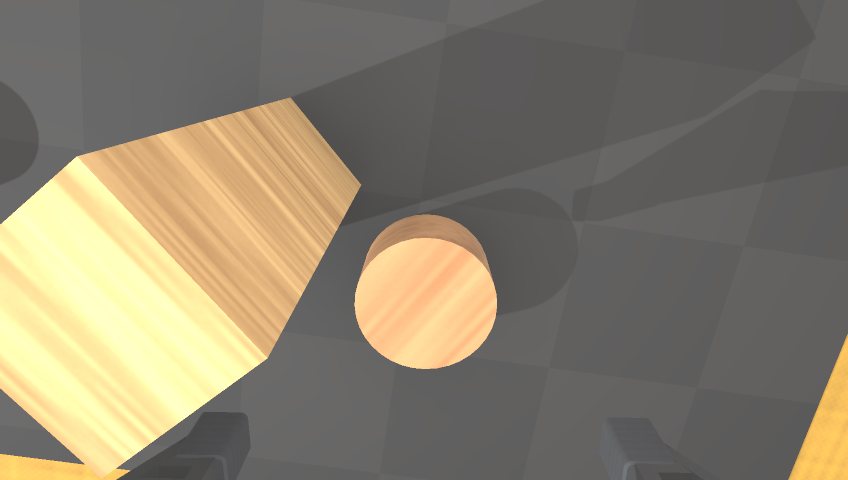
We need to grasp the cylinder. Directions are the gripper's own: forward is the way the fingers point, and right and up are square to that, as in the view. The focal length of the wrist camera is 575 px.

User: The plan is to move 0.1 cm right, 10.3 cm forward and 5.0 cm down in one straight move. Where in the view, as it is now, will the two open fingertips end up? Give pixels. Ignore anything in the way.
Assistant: (338, 379) and (518, 381)

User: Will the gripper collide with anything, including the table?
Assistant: Yes.
